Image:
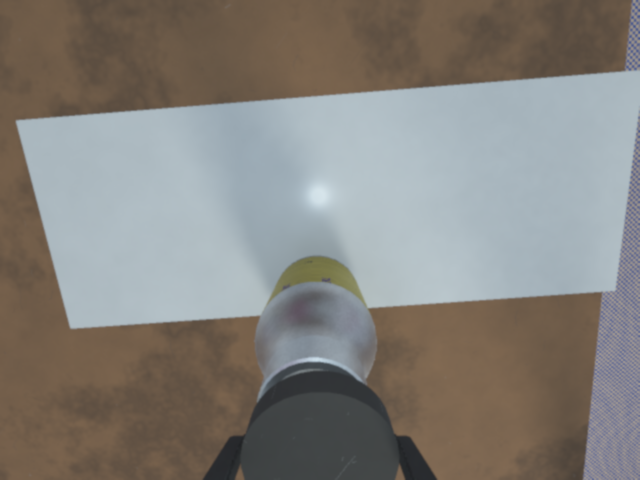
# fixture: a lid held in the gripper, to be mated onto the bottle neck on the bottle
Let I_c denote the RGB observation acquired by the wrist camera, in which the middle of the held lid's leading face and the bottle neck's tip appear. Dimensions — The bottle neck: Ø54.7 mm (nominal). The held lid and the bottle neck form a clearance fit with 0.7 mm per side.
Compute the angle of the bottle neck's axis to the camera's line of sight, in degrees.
43.9
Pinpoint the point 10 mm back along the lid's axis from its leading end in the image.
[320, 457]
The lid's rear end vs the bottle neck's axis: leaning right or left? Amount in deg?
0.2° right
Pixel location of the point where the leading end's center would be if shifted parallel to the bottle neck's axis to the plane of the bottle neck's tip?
[319, 409]
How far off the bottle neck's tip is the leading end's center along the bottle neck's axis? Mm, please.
12.0 mm
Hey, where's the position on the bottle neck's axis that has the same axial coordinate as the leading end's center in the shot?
[313, 435]
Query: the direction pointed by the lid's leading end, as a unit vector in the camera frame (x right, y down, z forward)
[0.00, -0.18, 0.98]
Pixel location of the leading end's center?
[319, 433]
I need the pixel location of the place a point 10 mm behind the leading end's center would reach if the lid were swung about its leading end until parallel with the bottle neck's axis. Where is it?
[319, 457]
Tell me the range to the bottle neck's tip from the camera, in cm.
14.5 cm
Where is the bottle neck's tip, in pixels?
[313, 411]
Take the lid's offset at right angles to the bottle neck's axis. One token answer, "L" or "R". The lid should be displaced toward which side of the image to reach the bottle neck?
L
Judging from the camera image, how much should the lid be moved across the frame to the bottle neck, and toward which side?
2.8 mm toward the left
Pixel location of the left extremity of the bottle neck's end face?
[258, 410]
